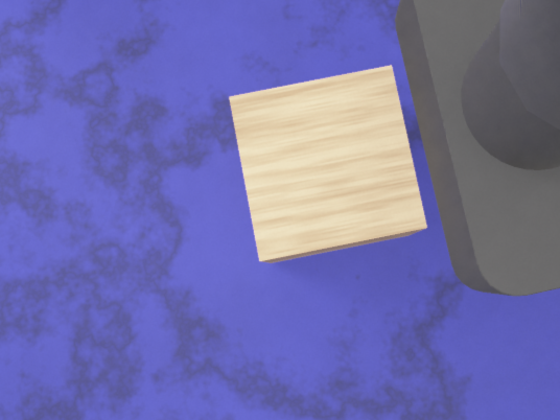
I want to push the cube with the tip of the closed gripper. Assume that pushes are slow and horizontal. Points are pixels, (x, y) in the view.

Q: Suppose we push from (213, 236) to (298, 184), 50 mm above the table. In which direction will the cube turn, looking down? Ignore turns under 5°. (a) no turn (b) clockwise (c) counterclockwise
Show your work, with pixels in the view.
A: In the view, it goes mostly right.
The center of mass is at (326, 172). Projected to the push's height, it's at (326, 166).
The push's line passes through the center of mass.
Pushing right, through the center of mass, slides it with almost no turn.
Answer: a
